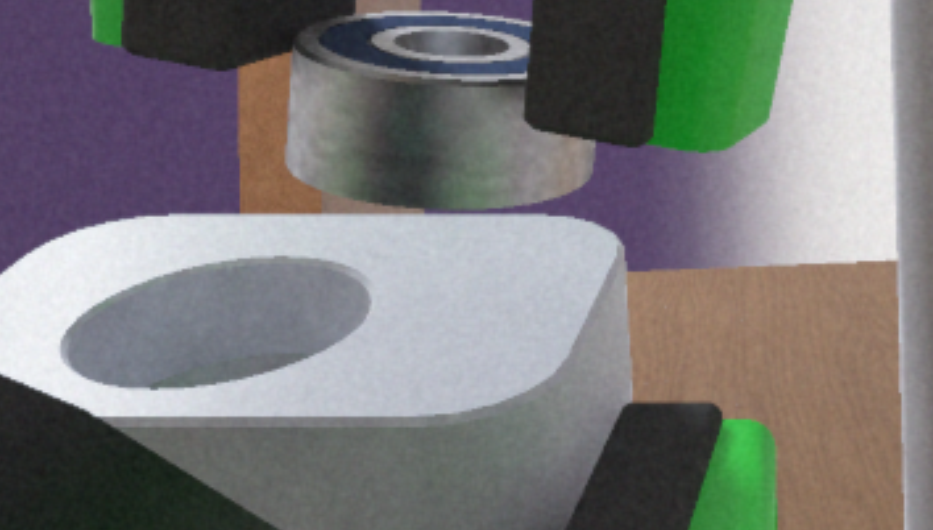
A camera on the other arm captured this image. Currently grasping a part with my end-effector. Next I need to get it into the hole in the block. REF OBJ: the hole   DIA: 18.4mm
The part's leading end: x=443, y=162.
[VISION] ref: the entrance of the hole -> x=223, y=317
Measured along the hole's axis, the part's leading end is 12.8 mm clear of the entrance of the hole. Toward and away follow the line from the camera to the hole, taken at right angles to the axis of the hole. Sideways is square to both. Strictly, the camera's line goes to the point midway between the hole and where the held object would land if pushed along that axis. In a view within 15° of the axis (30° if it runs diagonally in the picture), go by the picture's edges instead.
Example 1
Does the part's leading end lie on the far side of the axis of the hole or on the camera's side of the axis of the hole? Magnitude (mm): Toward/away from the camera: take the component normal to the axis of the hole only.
11 mm to the camera's side

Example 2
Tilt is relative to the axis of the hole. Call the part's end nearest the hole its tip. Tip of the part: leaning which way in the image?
Left

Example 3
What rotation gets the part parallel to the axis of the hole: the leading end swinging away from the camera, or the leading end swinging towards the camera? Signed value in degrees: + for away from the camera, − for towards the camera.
2
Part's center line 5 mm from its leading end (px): x=449, y=82
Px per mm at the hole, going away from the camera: 6.4
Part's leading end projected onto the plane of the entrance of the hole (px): x=459, y=352
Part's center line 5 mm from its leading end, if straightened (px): x=437, y=84
